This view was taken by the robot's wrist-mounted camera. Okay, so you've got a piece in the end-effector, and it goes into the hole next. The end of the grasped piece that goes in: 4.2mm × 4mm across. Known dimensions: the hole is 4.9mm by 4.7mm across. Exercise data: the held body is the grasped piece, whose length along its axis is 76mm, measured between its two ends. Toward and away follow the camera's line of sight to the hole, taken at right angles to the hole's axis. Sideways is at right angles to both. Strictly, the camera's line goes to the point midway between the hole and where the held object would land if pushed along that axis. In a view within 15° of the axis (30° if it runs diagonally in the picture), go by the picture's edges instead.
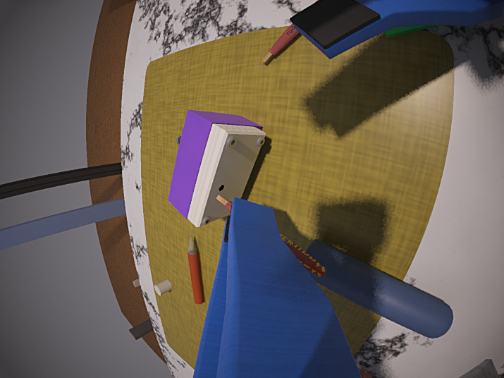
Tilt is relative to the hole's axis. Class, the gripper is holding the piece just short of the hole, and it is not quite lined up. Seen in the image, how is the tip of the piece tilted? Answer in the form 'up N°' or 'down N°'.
down 2°
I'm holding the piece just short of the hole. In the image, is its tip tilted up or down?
Down
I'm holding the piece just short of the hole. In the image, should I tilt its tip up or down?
Up
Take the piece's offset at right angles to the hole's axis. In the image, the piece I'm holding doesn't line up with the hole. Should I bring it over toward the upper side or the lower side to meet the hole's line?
upper
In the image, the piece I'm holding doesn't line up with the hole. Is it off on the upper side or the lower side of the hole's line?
lower
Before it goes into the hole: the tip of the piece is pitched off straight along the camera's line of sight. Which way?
Toward the lens
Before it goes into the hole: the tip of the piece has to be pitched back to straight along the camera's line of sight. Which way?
Away from the lens
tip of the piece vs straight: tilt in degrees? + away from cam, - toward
-2°
